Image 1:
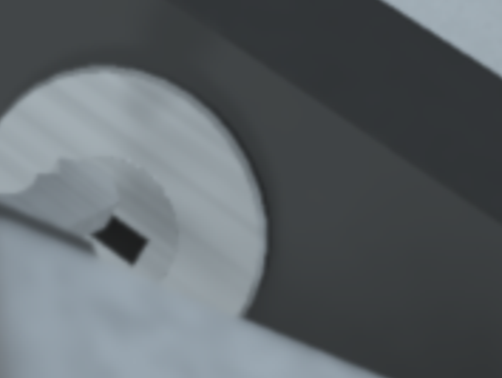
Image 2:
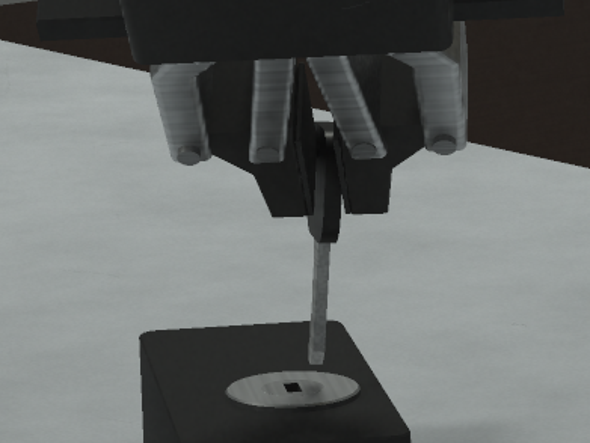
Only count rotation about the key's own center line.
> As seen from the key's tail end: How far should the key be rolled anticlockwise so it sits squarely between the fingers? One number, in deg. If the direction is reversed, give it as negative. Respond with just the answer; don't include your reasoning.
-14

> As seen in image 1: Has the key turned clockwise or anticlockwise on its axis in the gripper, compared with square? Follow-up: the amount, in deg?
anticlockwise, 14°

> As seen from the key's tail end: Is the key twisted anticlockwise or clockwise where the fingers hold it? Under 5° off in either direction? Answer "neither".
anticlockwise

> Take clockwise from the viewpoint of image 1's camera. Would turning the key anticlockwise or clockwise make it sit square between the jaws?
clockwise
